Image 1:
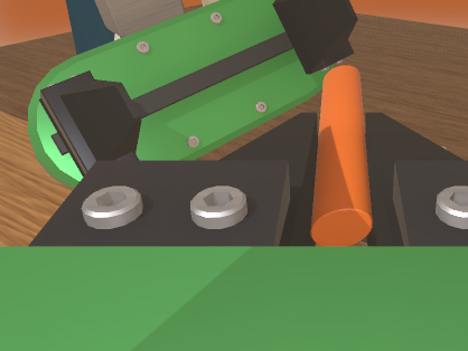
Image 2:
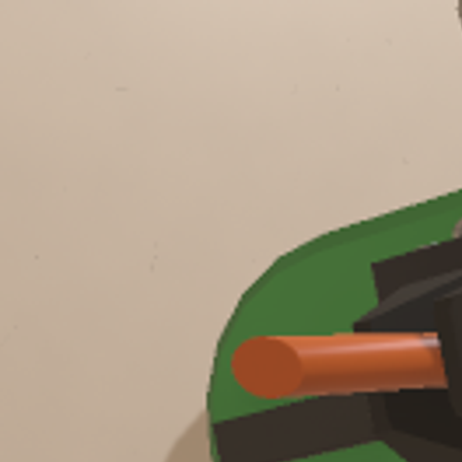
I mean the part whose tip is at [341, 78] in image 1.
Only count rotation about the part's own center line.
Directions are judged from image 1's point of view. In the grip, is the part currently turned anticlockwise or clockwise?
anticlockwise

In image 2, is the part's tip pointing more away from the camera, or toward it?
toward
